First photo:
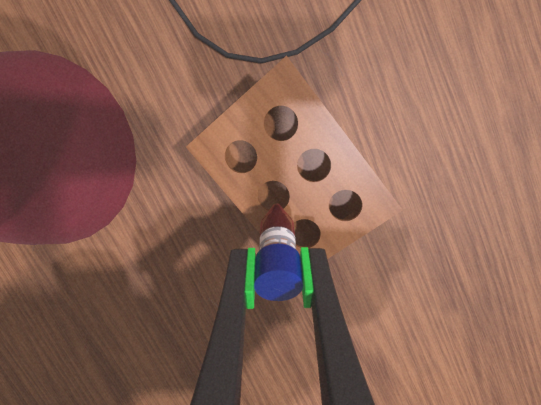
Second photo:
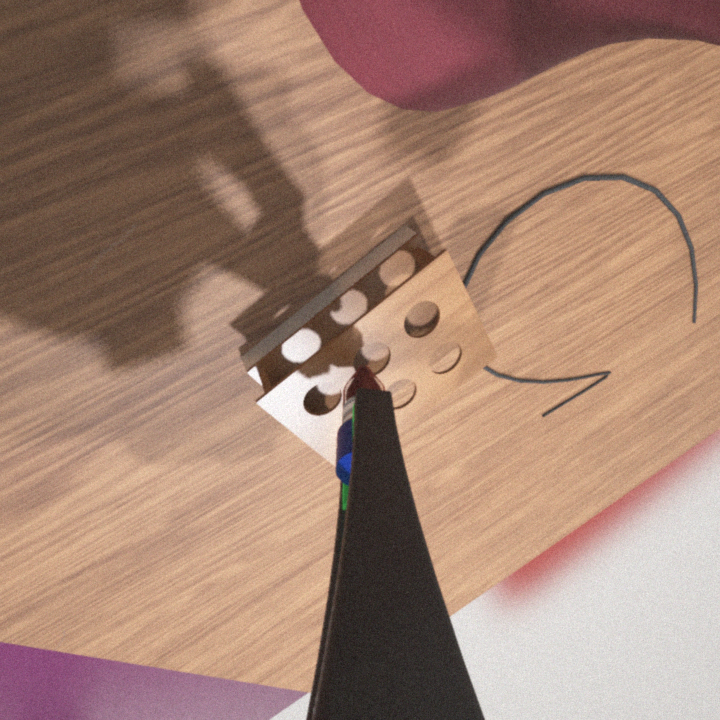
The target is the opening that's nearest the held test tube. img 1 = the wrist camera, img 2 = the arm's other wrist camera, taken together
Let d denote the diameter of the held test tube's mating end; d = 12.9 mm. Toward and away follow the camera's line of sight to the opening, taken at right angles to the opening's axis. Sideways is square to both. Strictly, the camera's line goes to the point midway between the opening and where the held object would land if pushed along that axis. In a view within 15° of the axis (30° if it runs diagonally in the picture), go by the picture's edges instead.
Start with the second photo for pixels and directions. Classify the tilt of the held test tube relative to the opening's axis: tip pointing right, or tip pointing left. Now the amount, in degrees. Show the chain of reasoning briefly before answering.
Tip at (363,368)
10 mm back along its center line: (364,388)
If it were straight, that would be at (376,385)
The difference has a component of 11.6 px left
At about 3.26 px/mm, that's 11.6 / 3.26 = 3.6 mm
Its back end leans asin(3.6 / 10) = 21° that way, so its tip points right
=> Right, 21 degrees
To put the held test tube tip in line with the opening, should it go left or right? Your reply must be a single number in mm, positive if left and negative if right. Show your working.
Tip at (363,368), opening at (372,359)
Gap along the axis ≈ 2.0 mm
Pushed straight in, it lands at (361,365)
Its miss has a component of 11.8 px left
Scale that way ≈ 3.03 px/mm
Offset = 11.8 / 3.03 = 3.9 mm
=> -3.9
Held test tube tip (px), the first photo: (276,206)
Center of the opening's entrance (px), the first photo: (273,196)
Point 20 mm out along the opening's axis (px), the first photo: (266,211)
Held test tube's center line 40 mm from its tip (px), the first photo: (278,285)
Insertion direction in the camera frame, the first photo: [0.12, -0.29, 0.95]
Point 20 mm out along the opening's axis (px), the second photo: (399,394)
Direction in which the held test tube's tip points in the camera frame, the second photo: [-0.01, -0.61, 0.79]
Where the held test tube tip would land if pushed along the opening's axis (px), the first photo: (277,205)
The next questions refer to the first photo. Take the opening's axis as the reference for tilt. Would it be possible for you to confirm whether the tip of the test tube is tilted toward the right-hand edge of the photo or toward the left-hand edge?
It is tilted toward the left-hand edge.
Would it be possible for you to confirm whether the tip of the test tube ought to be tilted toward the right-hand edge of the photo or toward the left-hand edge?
It ought to be tilted toward the right-hand edge.
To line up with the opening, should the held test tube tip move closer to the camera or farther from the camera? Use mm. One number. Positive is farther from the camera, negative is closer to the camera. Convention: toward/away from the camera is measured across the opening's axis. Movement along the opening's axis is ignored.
-2.9
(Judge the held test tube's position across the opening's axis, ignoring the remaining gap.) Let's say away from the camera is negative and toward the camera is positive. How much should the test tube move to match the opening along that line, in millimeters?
+2.9 mm
